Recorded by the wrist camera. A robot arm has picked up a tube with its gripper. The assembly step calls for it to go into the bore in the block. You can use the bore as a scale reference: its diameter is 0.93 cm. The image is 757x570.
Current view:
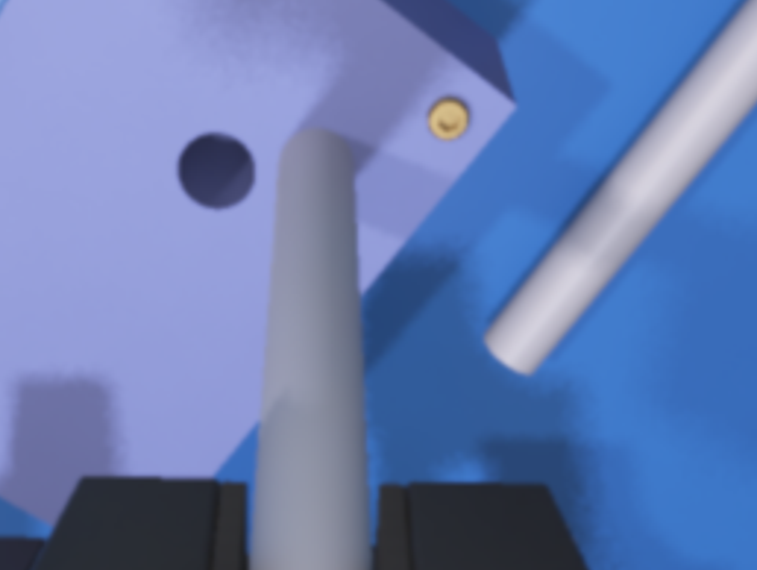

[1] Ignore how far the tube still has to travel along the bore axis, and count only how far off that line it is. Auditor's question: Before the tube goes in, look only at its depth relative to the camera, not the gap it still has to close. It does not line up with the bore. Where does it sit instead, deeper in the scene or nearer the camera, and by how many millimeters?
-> Nearer the camera, 2 mm
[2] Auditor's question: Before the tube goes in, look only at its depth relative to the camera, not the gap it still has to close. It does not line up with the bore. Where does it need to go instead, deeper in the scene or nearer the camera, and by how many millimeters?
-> Deeper in the scene, 2 mm
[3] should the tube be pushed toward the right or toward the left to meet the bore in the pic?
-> toward the left
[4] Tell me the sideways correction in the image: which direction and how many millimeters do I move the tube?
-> Left, 11 mm
